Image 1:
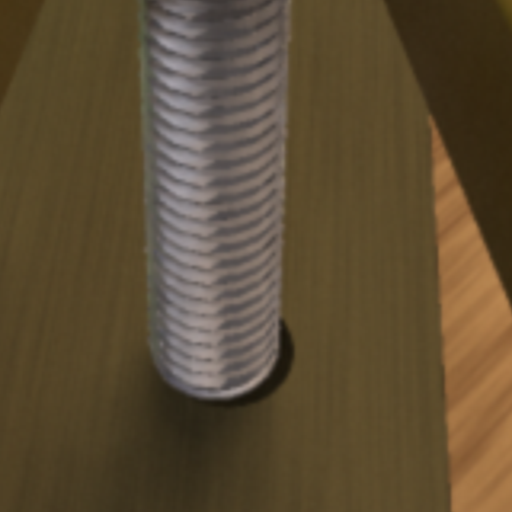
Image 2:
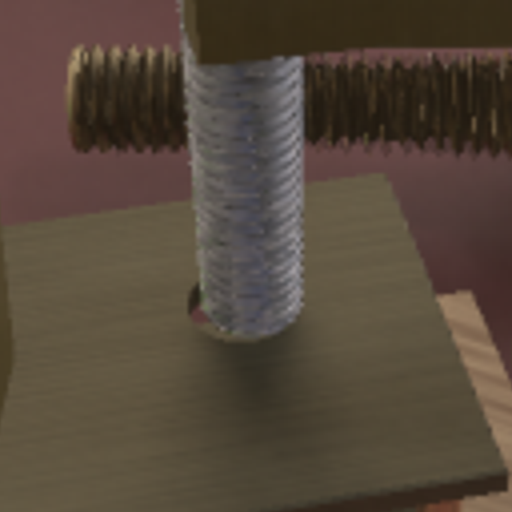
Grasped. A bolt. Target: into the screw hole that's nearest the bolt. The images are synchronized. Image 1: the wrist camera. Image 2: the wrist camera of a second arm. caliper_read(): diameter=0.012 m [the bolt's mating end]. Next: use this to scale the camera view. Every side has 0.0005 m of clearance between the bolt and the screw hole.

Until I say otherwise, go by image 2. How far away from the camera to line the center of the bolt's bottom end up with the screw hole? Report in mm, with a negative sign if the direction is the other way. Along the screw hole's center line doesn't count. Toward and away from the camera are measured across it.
0.8
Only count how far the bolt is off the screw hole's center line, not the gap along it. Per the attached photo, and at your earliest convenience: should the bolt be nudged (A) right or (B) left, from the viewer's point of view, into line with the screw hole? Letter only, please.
B
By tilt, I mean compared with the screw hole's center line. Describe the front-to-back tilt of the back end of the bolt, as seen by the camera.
Leaning toward the camera
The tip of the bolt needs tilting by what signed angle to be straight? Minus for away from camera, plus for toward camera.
+6°
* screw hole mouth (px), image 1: [223, 345]
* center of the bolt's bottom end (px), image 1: [214, 347]
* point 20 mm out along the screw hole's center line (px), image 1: [246, 196]
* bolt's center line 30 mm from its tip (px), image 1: [214, 106]
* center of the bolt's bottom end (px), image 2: [252, 302]
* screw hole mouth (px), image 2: [243, 302]
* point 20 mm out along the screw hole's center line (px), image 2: [237, 163]
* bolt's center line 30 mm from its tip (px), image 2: [244, 101]
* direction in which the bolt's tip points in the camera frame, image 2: [0.02, 0.67, 0.74]
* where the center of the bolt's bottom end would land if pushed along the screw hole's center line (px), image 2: [252, 306]
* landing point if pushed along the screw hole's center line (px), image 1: [213, 352]
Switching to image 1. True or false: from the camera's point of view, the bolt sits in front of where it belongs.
True
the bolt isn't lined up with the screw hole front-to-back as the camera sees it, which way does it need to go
back, away from the camera
